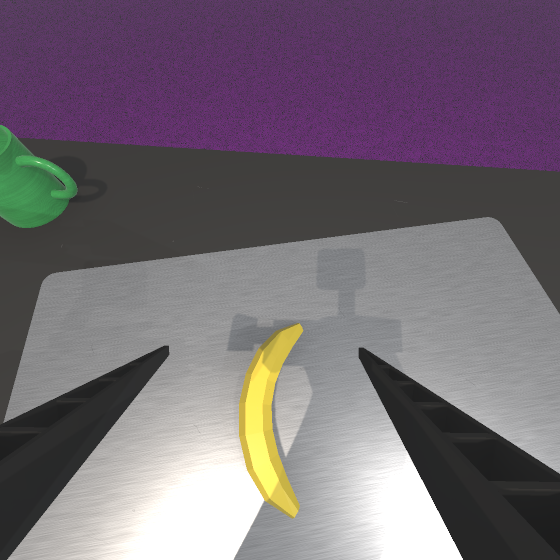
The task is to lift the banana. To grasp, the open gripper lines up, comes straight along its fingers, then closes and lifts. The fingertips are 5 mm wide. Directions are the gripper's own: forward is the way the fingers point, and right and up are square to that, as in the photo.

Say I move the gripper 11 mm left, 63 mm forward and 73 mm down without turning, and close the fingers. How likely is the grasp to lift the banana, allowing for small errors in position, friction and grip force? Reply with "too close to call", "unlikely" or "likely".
likely

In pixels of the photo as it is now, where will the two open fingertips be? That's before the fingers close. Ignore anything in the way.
(194, 401) and (318, 403)

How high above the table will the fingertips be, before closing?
9 mm

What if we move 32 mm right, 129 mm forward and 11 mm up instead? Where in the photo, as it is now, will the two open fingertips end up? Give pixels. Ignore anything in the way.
(253, 286) and (354, 287)

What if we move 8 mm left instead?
(155, 350) and (344, 352)

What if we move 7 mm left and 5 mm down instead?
(156, 359) and (344, 361)

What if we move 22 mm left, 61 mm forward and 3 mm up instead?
(174, 312) and (307, 313)

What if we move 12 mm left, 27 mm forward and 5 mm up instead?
(167, 325) and (327, 327)

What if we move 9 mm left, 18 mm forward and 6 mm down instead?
(166, 347) and (334, 349)

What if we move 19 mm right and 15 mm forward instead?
(212, 339) and (383, 341)

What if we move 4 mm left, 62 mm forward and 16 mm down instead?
(199, 335) and (330, 336)
